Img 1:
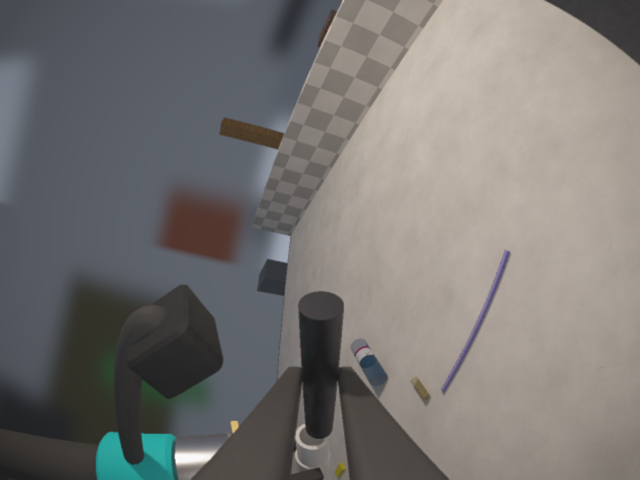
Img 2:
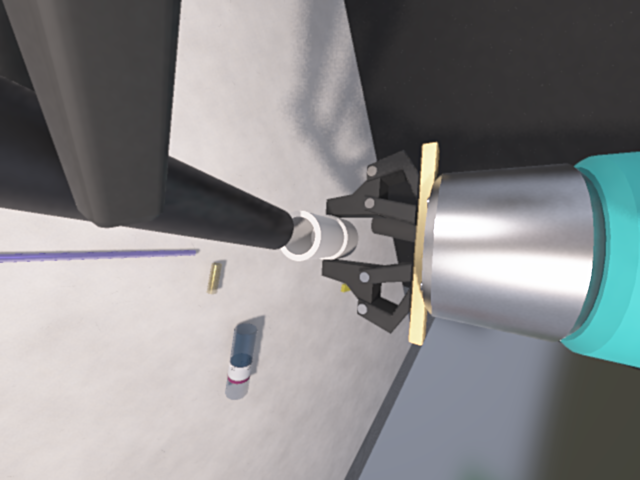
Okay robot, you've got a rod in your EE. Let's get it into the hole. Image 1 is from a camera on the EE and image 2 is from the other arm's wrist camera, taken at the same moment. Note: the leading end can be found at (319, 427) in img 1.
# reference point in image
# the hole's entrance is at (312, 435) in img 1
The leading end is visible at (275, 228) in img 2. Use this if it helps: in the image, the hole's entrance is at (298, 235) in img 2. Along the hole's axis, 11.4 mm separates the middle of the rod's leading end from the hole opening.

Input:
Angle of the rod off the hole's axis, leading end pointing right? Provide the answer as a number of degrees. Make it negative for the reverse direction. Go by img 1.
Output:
0
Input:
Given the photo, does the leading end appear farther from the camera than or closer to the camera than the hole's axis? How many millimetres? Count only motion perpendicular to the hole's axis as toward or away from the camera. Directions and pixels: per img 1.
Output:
Closer, 1 mm
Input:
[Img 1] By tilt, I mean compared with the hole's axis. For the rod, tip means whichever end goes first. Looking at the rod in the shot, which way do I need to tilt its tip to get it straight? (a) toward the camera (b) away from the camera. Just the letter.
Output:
a
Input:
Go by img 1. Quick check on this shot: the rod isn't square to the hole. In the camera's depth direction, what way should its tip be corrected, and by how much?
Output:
Toward the camera, 7°
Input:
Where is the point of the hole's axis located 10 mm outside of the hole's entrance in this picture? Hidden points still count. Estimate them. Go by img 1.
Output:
(312, 427)
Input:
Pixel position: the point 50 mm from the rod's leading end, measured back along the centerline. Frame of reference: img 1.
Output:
(319, 383)
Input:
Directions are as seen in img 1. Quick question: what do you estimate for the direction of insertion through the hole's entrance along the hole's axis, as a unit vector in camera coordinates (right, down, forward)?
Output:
[-0.01, 0.95, 0.32]
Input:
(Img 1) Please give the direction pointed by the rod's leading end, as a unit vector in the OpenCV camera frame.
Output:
[-0.01, 0.90, 0.43]
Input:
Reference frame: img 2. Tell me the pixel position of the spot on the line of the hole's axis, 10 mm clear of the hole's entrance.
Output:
(284, 234)
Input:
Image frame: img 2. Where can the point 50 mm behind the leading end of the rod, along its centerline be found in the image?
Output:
(125, 182)
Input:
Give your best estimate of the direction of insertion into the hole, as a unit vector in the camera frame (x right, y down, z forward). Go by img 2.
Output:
[0.44, 0.02, 0.90]
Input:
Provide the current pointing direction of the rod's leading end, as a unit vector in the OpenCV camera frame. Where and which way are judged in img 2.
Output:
[0.39, 0.13, 0.91]
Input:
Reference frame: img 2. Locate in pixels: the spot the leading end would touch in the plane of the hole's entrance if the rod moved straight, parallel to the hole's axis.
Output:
(291, 230)
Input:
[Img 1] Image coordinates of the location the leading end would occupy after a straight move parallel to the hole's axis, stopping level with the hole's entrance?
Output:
(318, 436)
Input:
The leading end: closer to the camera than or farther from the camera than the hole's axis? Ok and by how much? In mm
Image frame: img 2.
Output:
Farther, 4 mm
